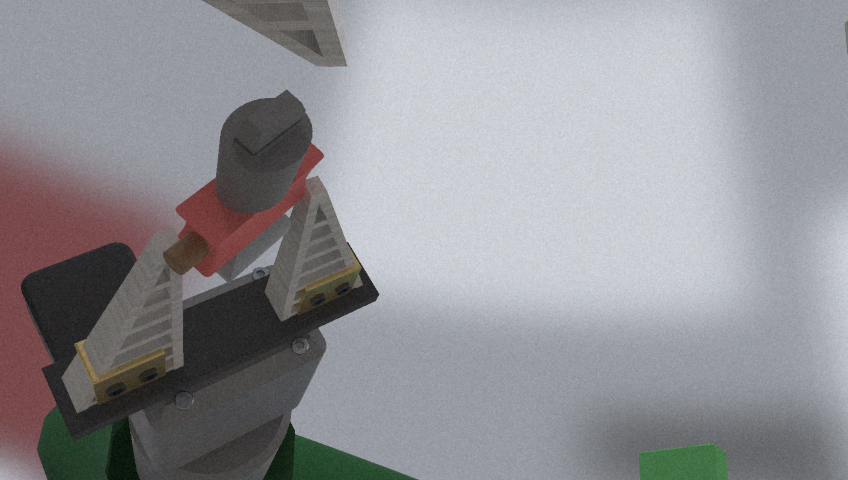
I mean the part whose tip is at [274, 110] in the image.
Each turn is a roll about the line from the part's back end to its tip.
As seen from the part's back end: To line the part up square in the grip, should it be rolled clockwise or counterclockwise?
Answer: counterclockwise
